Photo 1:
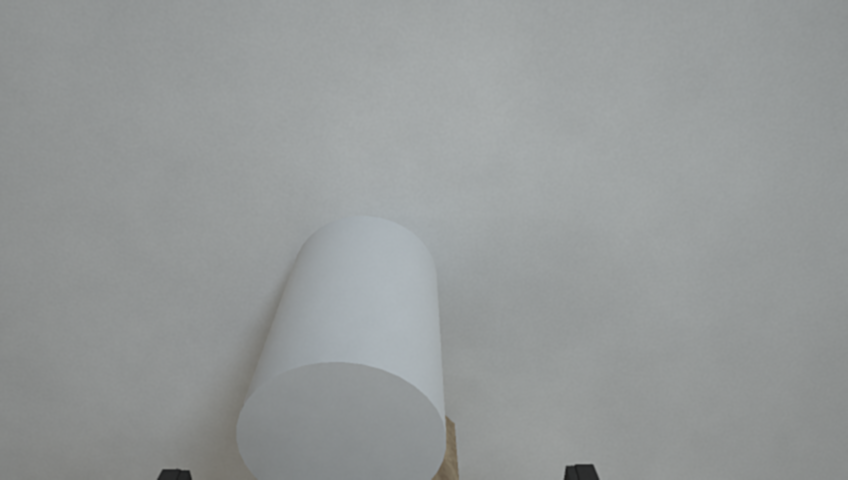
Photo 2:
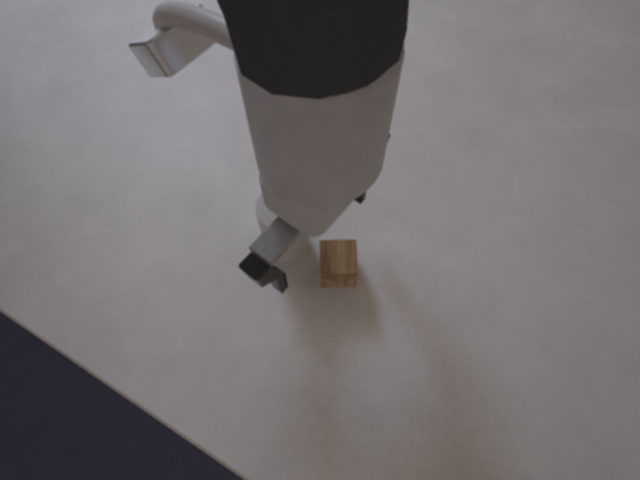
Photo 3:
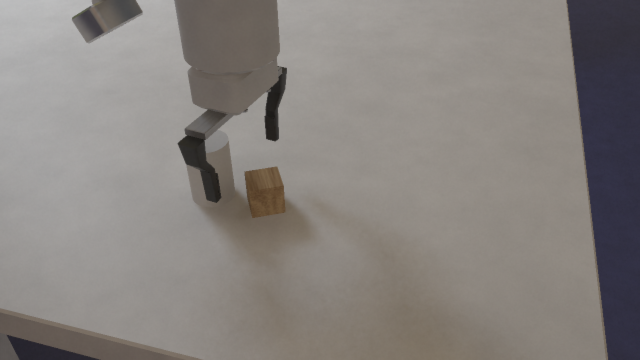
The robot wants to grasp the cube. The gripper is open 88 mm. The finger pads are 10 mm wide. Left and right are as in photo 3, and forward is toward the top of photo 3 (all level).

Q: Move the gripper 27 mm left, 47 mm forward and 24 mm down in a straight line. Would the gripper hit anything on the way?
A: Yes.
